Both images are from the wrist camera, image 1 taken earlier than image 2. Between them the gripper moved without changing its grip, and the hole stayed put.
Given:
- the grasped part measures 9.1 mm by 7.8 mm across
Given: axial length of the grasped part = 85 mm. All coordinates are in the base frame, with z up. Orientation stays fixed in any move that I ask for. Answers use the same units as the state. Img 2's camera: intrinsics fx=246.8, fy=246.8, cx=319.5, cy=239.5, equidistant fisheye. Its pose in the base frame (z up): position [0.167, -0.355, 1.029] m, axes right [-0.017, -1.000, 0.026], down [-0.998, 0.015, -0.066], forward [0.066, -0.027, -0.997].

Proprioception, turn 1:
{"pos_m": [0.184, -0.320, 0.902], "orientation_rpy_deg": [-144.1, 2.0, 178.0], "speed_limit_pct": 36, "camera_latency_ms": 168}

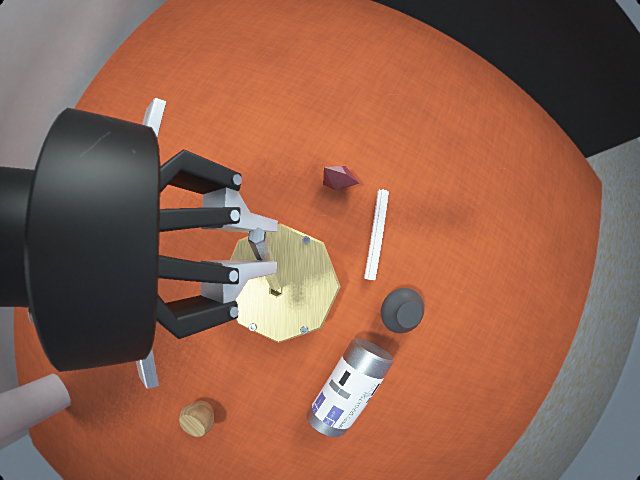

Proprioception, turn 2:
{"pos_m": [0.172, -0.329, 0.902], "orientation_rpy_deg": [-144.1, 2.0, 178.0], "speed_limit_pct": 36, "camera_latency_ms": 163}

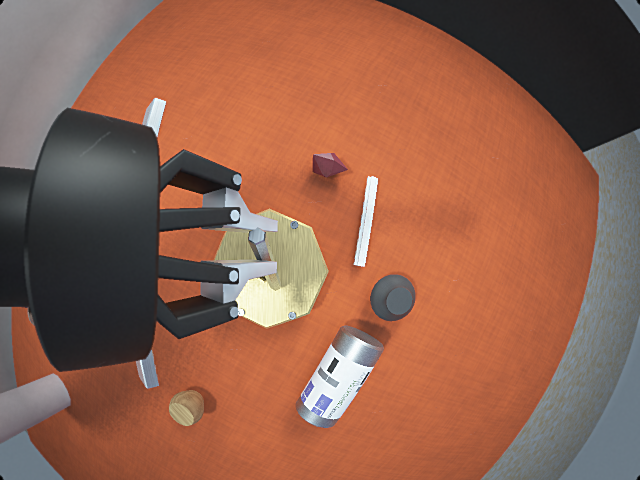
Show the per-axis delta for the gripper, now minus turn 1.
[-0.012, -0.009, 0.000]
